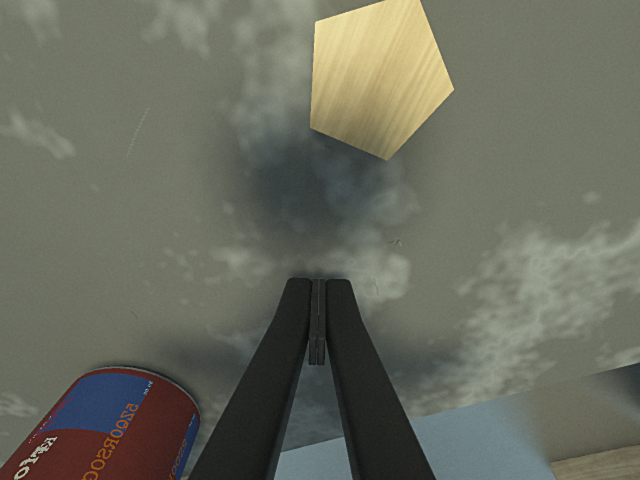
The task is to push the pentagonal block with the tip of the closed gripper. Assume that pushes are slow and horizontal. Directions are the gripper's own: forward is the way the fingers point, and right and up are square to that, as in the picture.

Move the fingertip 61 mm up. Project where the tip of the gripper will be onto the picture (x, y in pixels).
(323, 114)

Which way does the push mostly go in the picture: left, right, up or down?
up

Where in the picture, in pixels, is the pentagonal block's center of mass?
(372, 83)

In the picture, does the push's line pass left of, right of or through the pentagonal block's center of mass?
Left of it

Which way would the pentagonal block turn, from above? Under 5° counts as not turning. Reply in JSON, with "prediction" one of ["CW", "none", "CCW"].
{"prediction": "CW"}
